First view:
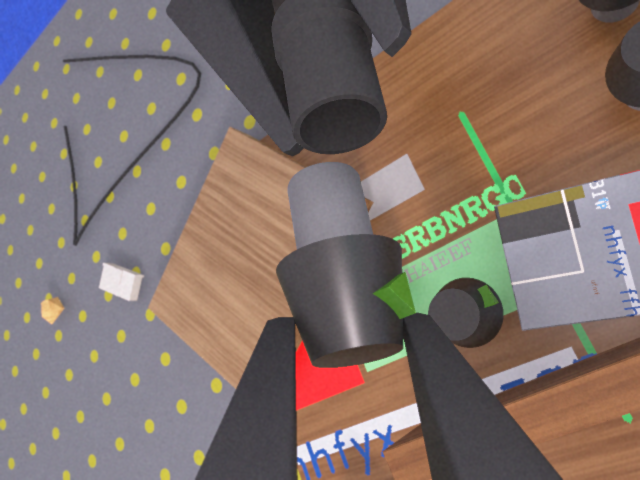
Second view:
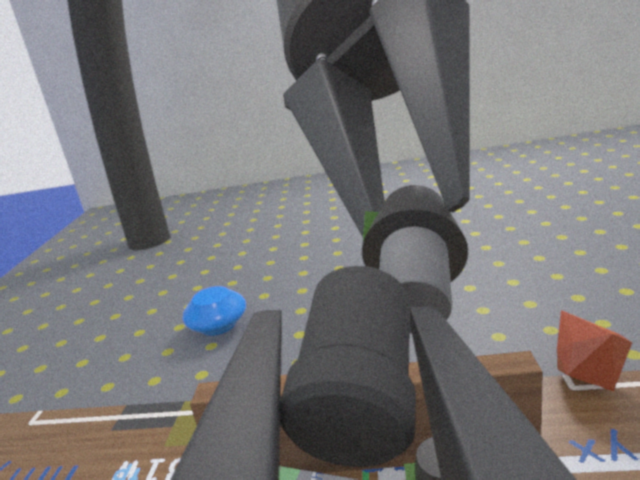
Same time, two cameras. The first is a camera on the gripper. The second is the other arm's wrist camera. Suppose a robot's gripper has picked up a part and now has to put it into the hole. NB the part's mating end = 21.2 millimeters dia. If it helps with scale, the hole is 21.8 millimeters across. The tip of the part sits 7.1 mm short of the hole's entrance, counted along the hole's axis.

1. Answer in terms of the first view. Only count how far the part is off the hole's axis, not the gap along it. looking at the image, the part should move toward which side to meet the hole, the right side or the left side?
the right side
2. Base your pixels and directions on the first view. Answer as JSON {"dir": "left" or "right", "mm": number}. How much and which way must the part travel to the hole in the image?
{"dir": "right", "mm": 7.6}
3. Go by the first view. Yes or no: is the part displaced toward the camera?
No
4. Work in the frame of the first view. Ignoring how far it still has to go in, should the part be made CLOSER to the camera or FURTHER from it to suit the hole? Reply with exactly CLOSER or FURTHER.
CLOSER
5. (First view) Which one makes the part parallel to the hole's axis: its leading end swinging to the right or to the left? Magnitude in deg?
1° right
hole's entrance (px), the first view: (340, 126)
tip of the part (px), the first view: (323, 182)
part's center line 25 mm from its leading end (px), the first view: (338, 260)
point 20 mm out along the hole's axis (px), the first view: (353, 190)
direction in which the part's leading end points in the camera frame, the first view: [-0.16, -0.89, 0.42]
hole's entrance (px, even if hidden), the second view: (361, 302)
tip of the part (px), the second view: (414, 308)
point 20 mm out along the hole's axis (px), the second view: (367, 256)
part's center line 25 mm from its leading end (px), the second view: (413, 255)
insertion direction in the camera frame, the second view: [-0.17, 0.59, -0.79]
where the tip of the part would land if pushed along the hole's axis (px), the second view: (414, 326)
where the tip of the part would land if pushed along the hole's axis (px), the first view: (319, 161)
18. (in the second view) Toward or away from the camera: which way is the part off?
Away from the camera
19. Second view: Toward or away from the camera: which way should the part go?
Toward the camera
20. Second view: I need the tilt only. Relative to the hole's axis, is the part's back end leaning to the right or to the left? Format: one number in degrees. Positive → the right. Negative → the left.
-1
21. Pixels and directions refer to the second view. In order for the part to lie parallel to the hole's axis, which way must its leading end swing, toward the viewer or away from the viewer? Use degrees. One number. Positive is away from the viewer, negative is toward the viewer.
1
